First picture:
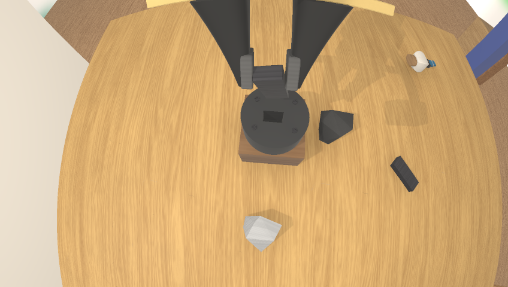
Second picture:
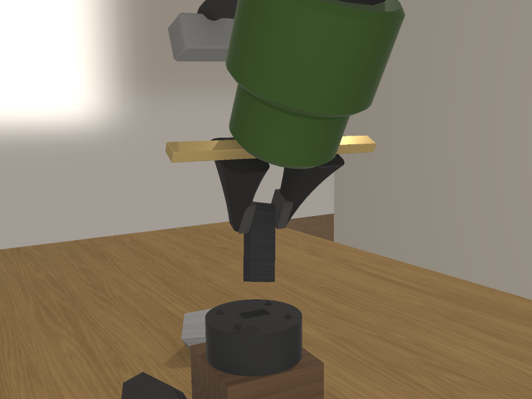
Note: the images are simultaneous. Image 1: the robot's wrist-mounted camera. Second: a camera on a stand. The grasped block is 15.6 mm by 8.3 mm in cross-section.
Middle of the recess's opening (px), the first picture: (273, 116)
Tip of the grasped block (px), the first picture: (277, 92)
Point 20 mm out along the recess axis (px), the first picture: (274, 105)
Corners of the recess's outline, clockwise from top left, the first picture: (263, 110), (284, 112), (283, 122), (262, 121)
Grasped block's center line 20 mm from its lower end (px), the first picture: (273, 85)
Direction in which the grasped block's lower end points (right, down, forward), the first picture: [0.24, 0.00, 0.97]
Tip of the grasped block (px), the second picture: (259, 281)
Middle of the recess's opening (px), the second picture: (254, 313)
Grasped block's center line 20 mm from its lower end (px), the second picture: (259, 245)
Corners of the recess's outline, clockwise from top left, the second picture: (237, 313), (263, 308), (270, 313), (244, 318)
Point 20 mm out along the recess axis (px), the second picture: (253, 280)
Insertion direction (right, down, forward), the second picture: [0.01, 0.99, 0.15]
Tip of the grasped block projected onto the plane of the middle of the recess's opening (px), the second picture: (259, 319)
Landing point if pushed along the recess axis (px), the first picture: (275, 106)
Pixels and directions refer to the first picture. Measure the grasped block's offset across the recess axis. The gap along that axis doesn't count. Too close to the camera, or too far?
Too far.
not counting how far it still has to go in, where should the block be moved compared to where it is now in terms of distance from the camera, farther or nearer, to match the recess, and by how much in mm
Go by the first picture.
nearer, 9.5 mm
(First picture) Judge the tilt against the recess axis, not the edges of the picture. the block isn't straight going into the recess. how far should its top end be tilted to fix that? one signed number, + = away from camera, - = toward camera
+18°
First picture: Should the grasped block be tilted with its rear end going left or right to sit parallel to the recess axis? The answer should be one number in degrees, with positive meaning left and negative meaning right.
-8
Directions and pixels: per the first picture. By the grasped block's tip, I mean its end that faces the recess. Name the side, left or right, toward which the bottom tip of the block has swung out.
right
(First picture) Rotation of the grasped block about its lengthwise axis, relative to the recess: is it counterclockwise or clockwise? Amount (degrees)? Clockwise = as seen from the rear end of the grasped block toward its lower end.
2° counterclockwise
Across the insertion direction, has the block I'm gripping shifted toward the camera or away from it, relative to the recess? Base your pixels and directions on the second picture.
It has shifted toward the camera.
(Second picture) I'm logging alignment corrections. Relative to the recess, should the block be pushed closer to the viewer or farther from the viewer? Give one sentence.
It should be pushed farther from the viewer.
